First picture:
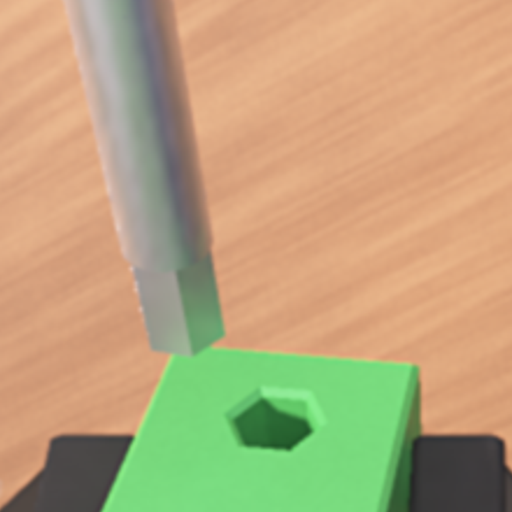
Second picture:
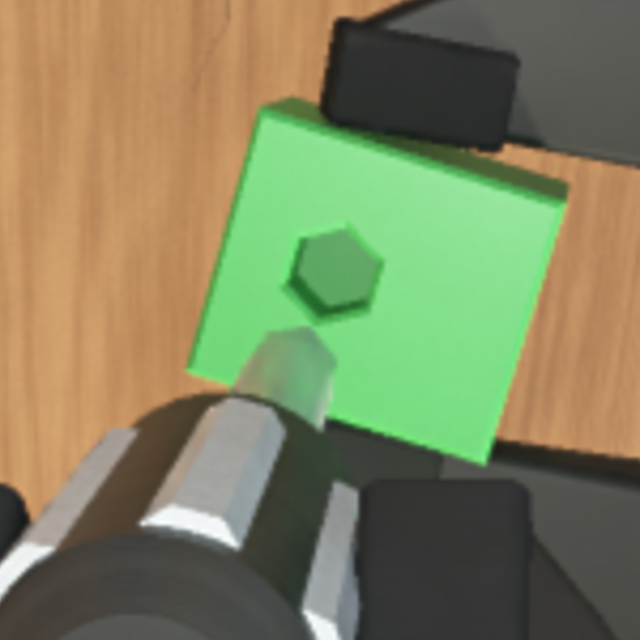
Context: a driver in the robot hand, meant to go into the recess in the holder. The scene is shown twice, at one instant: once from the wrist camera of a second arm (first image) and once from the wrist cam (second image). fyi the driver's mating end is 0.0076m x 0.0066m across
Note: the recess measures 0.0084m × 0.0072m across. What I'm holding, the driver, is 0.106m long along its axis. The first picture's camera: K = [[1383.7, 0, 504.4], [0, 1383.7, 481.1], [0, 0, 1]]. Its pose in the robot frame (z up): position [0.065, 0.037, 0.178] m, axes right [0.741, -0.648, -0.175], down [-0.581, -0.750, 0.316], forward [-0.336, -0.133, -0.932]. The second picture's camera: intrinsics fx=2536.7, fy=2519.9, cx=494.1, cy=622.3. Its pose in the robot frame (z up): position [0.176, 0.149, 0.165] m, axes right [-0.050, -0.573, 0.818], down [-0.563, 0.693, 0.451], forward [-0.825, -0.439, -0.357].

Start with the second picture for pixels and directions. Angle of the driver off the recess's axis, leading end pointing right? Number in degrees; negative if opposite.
-2.9

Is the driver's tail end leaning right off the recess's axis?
yes

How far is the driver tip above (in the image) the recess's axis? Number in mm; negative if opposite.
-6.9

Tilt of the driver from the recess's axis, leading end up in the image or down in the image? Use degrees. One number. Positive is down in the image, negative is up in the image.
-0.7

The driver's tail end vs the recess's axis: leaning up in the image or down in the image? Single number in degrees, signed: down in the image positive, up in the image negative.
0.7

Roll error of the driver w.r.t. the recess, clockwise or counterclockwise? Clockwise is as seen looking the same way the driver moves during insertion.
clockwise

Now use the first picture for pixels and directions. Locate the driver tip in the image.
x=185, y=333

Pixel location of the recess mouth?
x=275, y=418

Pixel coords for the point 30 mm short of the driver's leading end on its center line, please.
x=123, y=23

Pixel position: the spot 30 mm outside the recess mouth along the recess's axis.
x=239, y=130

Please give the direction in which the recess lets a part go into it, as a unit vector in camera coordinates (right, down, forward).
[-0.02, 0.72, 0.70]

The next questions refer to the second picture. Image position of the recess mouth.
x=330, y=273

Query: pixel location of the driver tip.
x=294, y=365

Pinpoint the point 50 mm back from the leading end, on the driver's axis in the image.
x=244, y=481

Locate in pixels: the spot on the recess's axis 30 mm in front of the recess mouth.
x=290, y=315

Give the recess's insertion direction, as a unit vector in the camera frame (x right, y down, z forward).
[0.04, -0.24, 0.97]

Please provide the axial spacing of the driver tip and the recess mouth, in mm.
9.1 mm

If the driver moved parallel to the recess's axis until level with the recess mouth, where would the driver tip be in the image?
x=306, y=351

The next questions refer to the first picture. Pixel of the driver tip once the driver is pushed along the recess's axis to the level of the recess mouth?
x=199, y=410
